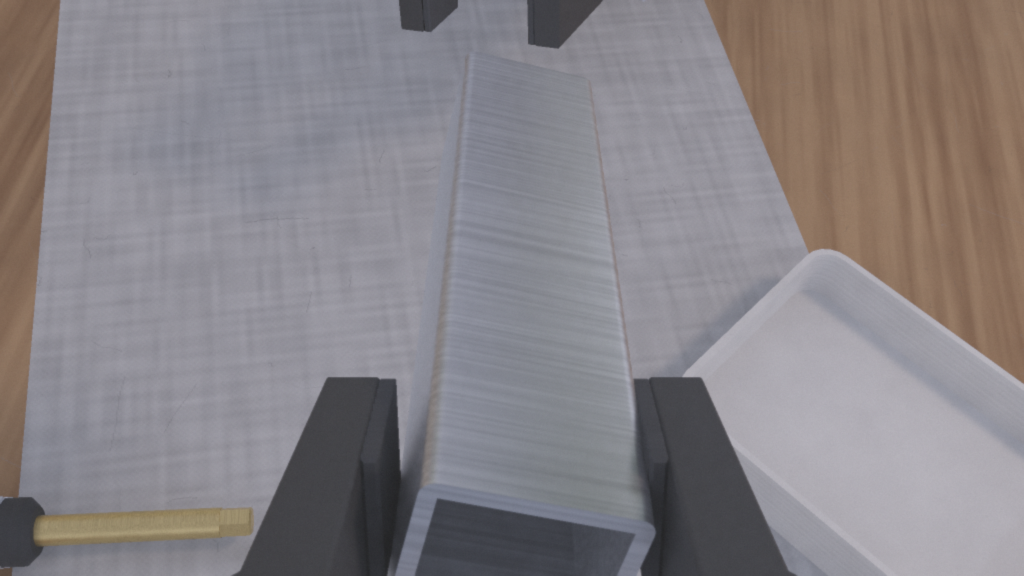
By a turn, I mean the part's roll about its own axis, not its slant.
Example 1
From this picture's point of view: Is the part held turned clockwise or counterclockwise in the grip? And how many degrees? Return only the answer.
14 deg clockwise
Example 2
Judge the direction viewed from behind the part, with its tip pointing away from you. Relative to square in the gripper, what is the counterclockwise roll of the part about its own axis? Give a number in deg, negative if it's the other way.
-14
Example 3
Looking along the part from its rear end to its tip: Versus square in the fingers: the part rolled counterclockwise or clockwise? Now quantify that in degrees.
14 deg clockwise
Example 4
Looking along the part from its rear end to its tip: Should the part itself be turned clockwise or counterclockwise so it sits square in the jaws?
Counterclockwise
